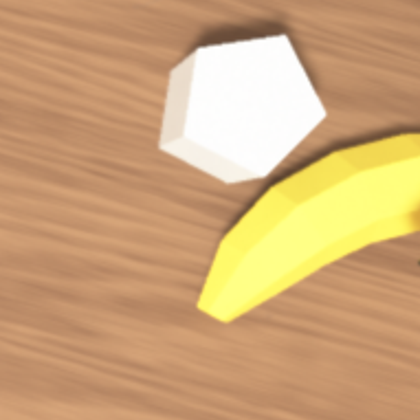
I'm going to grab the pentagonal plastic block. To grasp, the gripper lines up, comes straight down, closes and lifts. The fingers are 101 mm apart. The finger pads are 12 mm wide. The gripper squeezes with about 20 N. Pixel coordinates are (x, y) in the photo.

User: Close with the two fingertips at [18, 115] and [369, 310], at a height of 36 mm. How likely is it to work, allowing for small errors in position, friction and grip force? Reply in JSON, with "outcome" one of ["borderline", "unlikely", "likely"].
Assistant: {"outcome": "unlikely"}
